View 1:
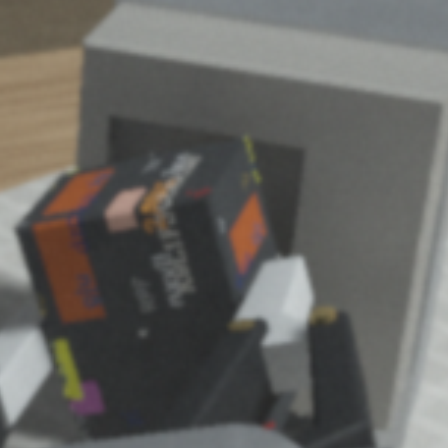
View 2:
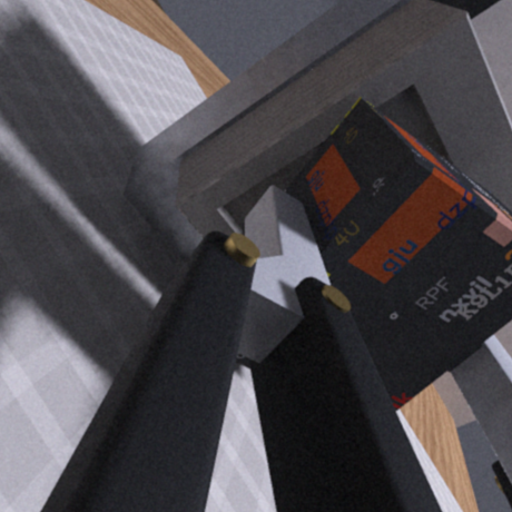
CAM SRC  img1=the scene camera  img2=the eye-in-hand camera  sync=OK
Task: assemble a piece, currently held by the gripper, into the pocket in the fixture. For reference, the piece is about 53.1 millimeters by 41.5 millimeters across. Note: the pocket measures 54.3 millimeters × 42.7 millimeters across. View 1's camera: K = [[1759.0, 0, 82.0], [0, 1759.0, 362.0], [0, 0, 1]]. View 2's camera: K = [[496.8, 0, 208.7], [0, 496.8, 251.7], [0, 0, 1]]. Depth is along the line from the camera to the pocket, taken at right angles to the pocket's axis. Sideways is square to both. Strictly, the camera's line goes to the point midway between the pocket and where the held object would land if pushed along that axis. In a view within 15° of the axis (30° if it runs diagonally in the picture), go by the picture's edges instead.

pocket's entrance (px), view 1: [193, 248]
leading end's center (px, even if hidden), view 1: [186, 269]
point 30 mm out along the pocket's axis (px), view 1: [158, 305]
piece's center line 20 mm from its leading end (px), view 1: [162, 307]
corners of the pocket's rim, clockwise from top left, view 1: [109, 115], [306, 148], [275, 377], [91, 340]
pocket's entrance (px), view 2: [349, 214]
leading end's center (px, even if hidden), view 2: [349, 231]
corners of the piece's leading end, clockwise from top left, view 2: [359, 101], [483, 192], [341, 329], [226, 266]
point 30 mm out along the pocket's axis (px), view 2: [383, 282]
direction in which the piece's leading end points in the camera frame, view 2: [-0.01, -0.54, 0.84]
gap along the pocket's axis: 7 mm
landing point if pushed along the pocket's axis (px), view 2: [343, 218]
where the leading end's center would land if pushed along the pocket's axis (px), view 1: [193, 256]
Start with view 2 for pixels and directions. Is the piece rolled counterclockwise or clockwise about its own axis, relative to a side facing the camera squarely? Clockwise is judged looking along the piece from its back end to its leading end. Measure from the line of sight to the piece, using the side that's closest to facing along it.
counterclockwise
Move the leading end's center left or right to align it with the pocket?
right
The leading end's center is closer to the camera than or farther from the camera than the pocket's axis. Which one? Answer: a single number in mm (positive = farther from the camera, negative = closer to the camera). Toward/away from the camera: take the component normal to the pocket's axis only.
0
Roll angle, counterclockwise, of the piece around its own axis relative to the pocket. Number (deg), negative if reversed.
21
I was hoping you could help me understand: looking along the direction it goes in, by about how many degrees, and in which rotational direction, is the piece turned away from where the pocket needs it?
21° counterclockwise
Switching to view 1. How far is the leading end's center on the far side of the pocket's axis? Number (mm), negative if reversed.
2
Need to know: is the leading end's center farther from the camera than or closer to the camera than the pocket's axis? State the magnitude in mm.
2 mm farther
